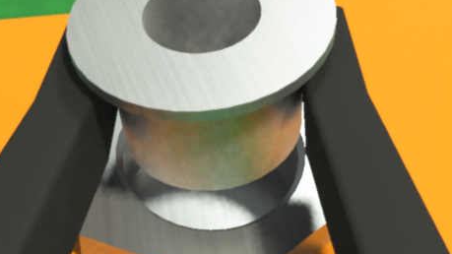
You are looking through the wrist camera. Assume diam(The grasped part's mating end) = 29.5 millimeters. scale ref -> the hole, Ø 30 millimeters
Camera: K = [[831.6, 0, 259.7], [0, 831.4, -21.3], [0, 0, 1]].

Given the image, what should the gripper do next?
Swing the grasped part's rear end 6.3° right and 2.1° toward the camera, pivoting on its leading end. Then push it straight in.

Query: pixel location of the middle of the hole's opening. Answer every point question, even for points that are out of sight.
(211, 149)

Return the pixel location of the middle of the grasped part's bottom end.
(213, 118)

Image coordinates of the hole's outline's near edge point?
(207, 225)

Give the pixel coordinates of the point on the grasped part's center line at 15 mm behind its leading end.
(205, 51)

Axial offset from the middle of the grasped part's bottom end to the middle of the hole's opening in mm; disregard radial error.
8 mm

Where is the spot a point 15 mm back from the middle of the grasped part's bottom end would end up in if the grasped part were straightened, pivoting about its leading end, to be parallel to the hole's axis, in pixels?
(216, 53)

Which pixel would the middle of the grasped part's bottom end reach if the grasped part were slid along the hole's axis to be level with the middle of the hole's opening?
(211, 148)
